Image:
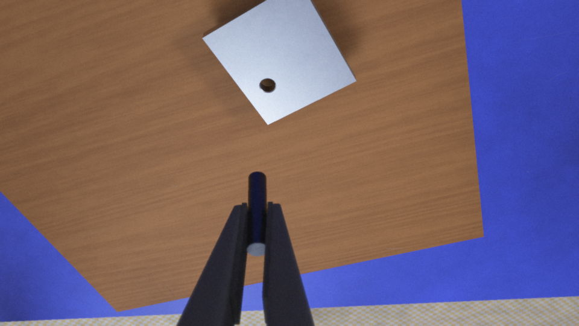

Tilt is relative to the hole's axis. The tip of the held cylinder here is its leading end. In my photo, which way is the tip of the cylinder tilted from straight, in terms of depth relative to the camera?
Toward the camera
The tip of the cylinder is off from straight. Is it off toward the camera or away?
toward
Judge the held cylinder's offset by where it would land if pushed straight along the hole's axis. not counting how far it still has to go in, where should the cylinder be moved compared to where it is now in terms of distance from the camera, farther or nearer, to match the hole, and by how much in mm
farther, 14.9 mm
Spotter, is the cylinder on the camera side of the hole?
Yes
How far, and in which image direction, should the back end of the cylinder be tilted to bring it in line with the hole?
2.5° to the left
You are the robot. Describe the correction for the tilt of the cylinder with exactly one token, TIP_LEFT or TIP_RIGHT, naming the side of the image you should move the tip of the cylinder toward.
TIP_RIGHT
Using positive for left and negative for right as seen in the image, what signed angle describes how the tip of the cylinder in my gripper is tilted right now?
2.5°
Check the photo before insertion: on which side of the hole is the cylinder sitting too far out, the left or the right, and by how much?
The left, 2.2 mm
